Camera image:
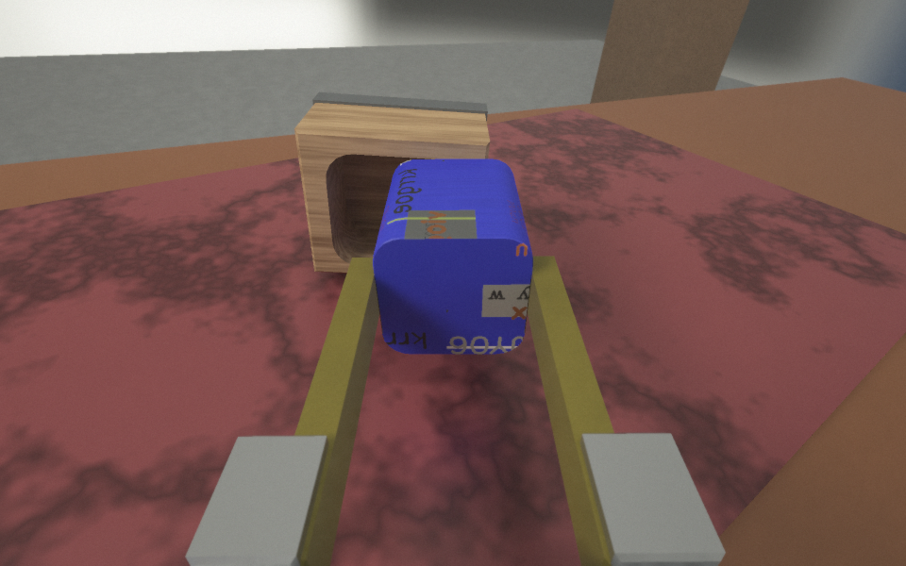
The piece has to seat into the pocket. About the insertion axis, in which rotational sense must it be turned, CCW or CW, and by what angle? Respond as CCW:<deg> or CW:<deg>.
CW:4
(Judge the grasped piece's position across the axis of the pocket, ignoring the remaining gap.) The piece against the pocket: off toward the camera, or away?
toward the camera
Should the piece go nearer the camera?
No
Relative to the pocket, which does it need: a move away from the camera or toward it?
away
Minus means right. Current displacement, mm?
-27.9 mm
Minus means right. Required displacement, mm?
27.9 mm
